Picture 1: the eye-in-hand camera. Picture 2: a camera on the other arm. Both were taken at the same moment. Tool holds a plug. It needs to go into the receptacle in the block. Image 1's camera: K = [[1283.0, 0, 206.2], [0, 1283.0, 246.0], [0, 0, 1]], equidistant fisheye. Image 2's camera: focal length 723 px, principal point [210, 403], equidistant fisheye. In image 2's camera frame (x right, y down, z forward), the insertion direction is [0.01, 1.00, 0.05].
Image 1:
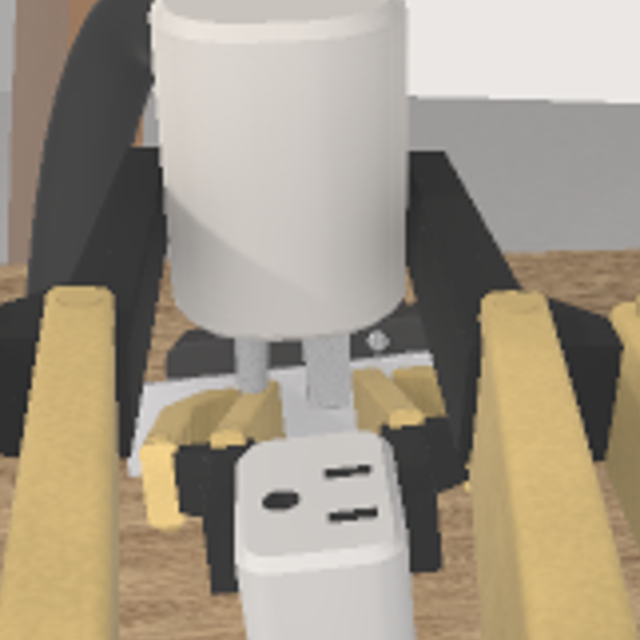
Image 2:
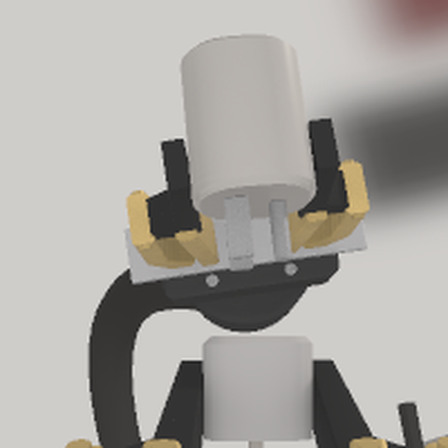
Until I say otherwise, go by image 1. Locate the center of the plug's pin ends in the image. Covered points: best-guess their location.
[292, 385]
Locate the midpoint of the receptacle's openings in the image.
[318, 496]
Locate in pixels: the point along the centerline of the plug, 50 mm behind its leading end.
[280, 69]
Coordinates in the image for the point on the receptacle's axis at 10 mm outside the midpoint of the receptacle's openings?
[311, 442]
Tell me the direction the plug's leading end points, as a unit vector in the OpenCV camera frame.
[0.06, 0.88, 0.46]
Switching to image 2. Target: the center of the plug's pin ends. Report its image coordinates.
[261, 262]
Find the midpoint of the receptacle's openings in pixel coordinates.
[255, 338]
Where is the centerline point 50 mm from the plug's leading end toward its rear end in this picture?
[242, 93]
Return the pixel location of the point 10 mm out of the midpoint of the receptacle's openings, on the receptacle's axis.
[255, 300]
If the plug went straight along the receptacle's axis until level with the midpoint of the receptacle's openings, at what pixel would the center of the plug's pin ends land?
[262, 338]
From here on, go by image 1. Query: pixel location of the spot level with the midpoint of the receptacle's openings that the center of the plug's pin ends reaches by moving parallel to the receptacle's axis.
[306, 496]
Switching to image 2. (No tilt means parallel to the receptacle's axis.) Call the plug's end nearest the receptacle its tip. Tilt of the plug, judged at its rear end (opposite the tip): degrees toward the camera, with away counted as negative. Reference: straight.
-6°
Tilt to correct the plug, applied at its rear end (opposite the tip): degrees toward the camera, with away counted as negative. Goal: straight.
6°
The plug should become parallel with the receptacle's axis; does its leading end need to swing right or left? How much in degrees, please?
Left, 5°
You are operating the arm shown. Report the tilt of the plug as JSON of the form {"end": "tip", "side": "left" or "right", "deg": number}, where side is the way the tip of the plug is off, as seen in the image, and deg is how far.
{"end": "tip", "side": "right", "deg": 5}
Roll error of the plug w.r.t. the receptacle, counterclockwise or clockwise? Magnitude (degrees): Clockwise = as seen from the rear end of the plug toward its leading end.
0°
